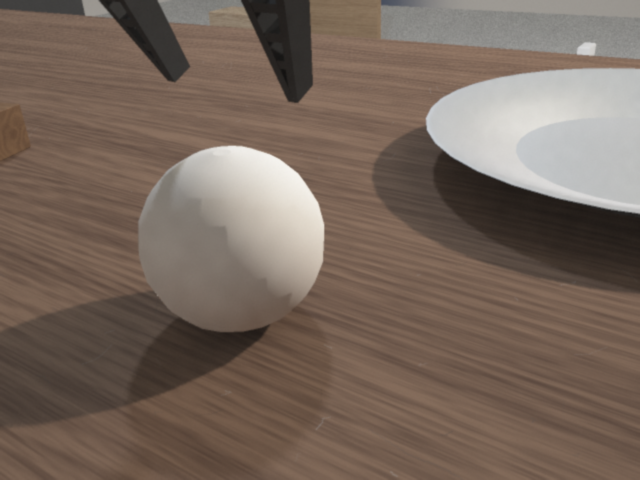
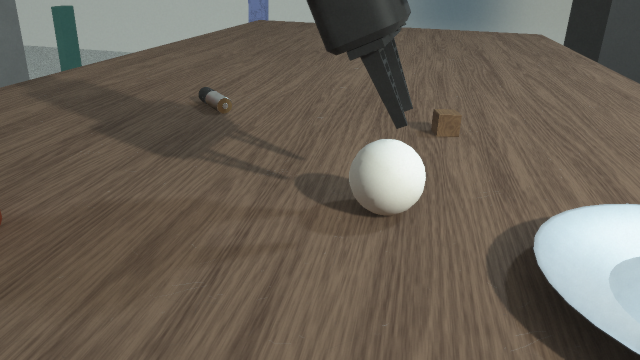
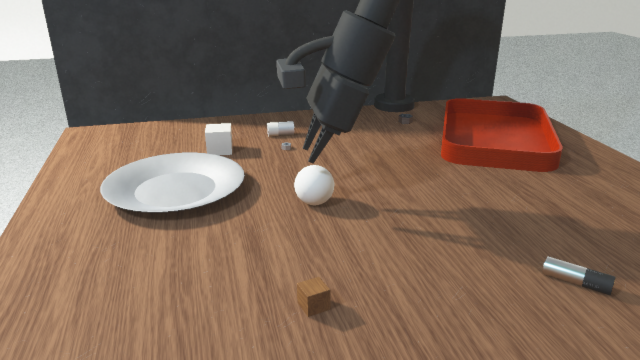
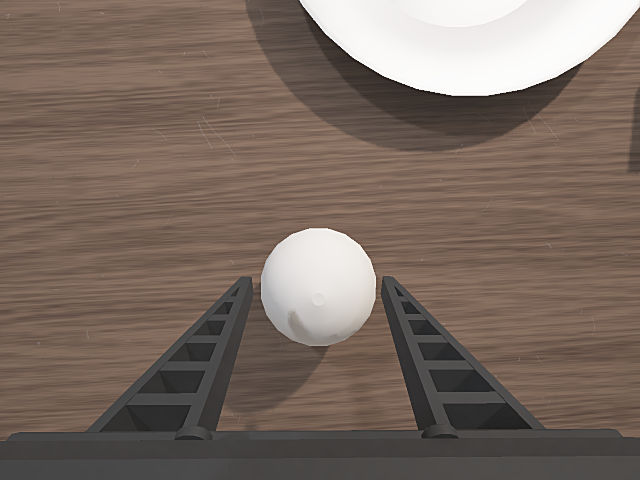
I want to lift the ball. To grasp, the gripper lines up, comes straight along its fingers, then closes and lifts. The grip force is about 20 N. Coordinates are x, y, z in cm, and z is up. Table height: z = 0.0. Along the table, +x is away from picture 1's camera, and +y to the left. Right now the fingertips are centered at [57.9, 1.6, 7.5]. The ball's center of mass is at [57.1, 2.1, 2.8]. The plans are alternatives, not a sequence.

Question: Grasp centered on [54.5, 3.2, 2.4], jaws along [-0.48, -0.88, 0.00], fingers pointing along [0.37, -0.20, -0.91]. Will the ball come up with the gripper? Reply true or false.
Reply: false

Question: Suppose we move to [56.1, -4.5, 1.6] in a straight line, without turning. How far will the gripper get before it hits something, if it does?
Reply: About 3.0 cm
